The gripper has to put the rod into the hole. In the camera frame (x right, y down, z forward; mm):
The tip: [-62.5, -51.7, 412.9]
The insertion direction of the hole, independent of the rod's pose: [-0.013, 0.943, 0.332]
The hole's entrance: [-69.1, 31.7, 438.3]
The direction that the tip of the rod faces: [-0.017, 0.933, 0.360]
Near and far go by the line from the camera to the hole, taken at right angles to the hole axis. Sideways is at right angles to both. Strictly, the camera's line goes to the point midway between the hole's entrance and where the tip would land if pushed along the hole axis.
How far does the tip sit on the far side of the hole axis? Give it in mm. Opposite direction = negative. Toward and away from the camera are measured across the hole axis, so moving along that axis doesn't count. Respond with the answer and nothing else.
3
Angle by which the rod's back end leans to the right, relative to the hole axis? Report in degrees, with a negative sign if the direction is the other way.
0
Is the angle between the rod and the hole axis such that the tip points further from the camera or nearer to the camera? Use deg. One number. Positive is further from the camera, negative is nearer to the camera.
2
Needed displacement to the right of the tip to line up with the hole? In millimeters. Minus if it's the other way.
-6
